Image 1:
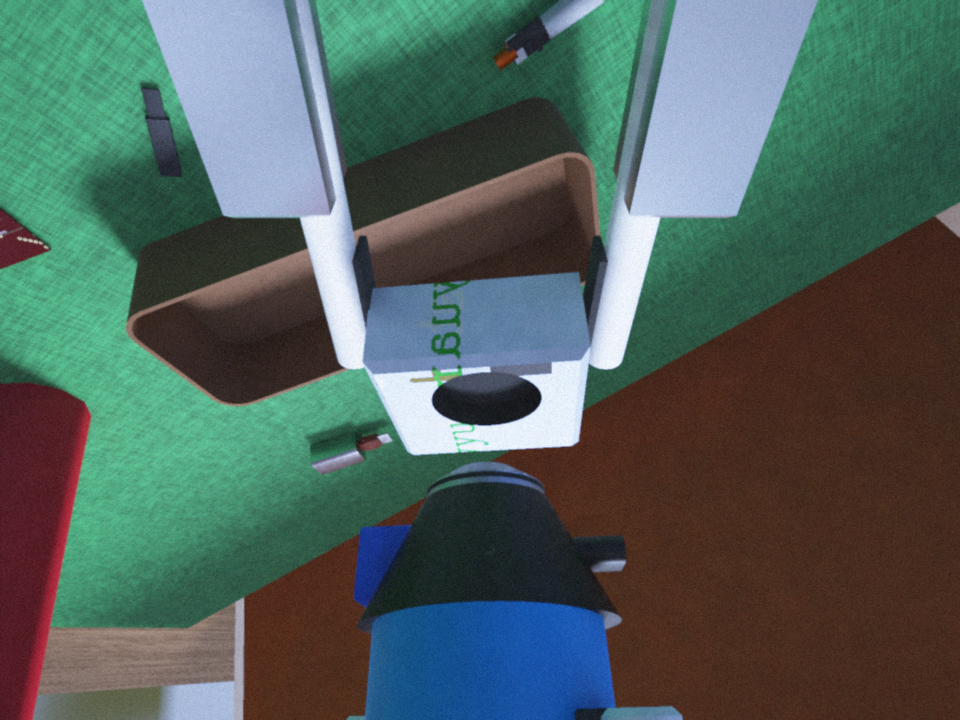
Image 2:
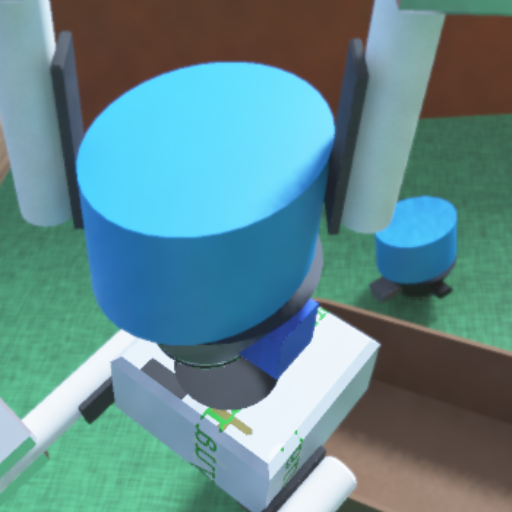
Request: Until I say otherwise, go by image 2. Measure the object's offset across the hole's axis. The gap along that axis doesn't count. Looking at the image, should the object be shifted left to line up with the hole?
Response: No

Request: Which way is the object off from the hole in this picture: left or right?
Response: left

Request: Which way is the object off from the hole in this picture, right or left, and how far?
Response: Left, 5.3 mm

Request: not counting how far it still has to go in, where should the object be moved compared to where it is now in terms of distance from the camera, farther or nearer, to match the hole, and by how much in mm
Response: farther, 7.2 mm

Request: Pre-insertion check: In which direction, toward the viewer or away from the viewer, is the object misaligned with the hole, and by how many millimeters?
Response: Toward the viewer, 7.2 mm
